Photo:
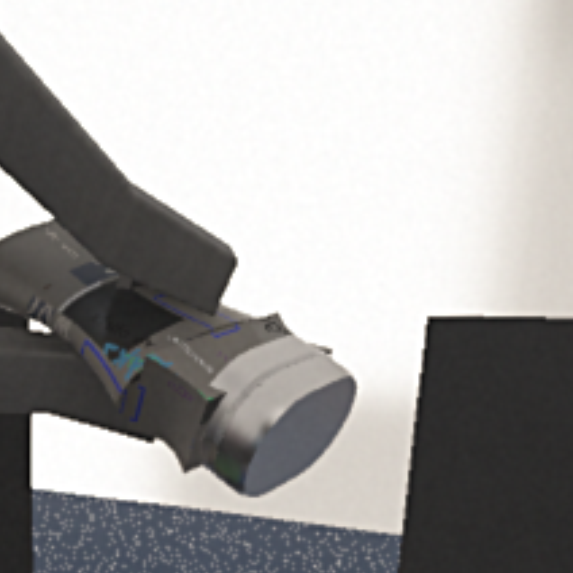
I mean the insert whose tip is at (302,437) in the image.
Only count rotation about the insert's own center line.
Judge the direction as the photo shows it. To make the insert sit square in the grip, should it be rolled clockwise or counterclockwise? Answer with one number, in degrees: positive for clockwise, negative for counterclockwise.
16
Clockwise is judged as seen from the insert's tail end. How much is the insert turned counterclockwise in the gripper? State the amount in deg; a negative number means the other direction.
-16
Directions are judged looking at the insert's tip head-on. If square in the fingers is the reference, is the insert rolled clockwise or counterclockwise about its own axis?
Counterclockwise
